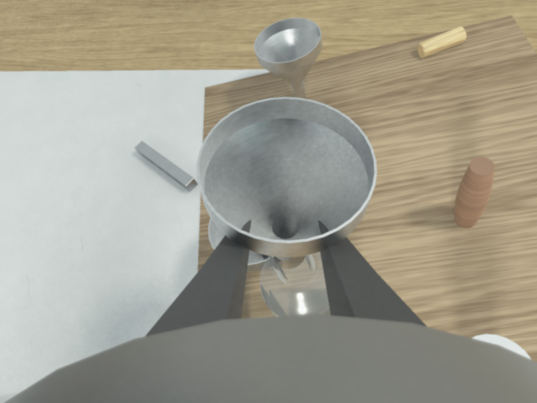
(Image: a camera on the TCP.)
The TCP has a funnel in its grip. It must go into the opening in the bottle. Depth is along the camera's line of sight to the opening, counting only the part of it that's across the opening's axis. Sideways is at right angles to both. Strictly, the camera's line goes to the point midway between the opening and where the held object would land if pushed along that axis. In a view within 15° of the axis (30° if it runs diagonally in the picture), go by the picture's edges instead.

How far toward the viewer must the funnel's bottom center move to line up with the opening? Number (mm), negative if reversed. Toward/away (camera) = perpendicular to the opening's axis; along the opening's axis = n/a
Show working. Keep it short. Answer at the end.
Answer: Bottom at (284, 250), opening at (289, 253)
Gap along the axis ≈ 5.5 mm
Pushed straight in, it lands at (286, 255)
Its miss has a component of 0.5 px toward the viewer
Scale that way ≈ 1.91 px/mm
Offset = 0.5 / 1.91 = 0.3 mm
Answer: -0.3
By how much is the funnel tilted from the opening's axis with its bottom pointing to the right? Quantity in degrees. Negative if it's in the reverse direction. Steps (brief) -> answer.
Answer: Bottom at (284, 250)
50 mm back along its center line: (285, 191)
If it were straight, that would be at (255, 190)
The difference has a component of 26.8 px to the right
At about 2.8 px/mm, that's 26.8 / 2.8 = 9.6 mm
Its top leans asin(9.6 / 50) = 11° that way, so its bottom points to the left
Answer: -11
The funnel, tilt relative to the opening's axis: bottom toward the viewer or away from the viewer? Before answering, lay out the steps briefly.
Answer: Bottom at (284, 250)
50 mm back along its center line: (285, 191)
If it were straight, that would be at (255, 190)
The difference has a component of 11.3 px toward the viewer
At about 2.26 px/mm, that's 11.3 / 2.26 = 5.0 mm
Its top leans asin(5.0 / 50) = 6° that way, so its bottom points away from the viewer
Answer: Away
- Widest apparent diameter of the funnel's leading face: 22 px
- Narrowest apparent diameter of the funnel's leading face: 20 px
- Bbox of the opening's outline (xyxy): [273, 238, 305, 269]
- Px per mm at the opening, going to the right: 2.1
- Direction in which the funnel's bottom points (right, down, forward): [0.01, 0.52, 0.85]
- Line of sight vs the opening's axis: 27°
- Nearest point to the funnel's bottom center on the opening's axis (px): (287, 248)
